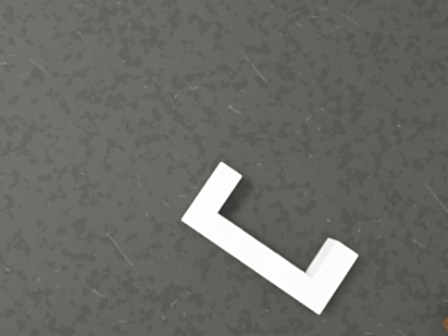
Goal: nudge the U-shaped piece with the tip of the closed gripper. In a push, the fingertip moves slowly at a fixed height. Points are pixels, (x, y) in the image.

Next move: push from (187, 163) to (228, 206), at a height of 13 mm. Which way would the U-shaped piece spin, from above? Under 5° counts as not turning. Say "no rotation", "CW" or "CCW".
no rotation
